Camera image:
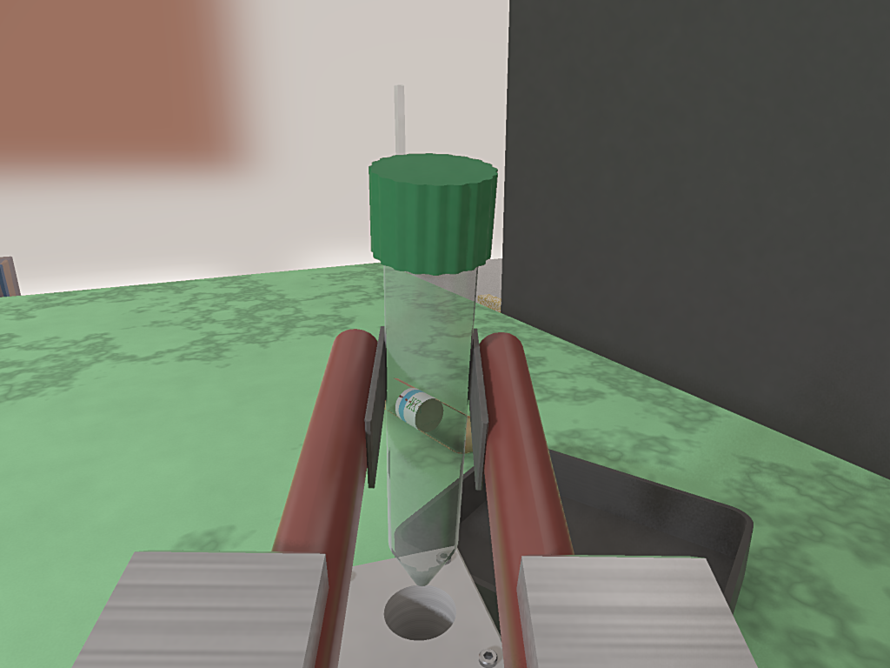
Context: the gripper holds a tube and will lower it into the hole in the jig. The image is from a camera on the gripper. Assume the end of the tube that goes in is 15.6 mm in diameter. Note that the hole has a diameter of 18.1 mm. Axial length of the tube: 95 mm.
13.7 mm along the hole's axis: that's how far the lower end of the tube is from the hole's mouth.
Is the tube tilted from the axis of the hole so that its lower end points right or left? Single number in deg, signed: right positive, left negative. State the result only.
-2

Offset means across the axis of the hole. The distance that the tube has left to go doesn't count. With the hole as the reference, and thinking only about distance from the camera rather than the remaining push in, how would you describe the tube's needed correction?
Further from the camera

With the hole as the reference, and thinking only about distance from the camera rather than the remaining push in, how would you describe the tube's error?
Closer to the camera than the target

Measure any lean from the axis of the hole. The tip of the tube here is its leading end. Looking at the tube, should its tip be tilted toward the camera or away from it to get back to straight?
toward

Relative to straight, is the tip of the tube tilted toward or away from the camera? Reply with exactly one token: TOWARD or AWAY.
AWAY

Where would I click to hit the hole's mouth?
[420, 611]

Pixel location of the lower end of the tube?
[422, 579]

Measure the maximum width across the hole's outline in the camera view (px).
72 px

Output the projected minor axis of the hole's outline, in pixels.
55 px

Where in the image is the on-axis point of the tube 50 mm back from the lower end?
[426, 408]

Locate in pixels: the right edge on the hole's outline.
[456, 609]

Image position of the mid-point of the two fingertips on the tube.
[428, 358]

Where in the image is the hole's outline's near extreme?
[420, 640]

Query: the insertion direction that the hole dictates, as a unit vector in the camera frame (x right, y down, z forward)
[0.00, 0.96, 0.30]

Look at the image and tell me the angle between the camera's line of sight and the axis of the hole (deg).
46°

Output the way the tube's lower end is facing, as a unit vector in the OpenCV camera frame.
[-0.04, 0.87, 0.50]

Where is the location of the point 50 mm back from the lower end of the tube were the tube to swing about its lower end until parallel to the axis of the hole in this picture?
[418, 380]

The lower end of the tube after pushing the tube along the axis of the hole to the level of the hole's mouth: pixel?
[422, 626]

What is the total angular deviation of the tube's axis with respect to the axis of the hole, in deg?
13°
